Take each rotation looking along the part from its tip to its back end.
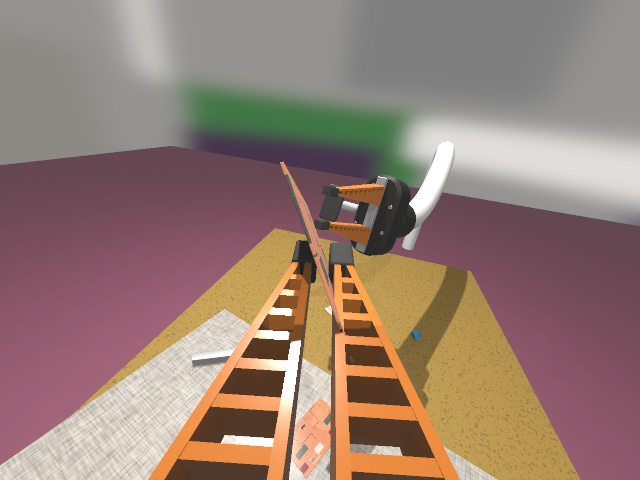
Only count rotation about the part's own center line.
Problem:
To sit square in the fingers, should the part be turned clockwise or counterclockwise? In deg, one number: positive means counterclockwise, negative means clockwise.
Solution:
23
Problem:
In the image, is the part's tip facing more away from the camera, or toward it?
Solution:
away
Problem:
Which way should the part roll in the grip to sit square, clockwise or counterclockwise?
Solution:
counterclockwise
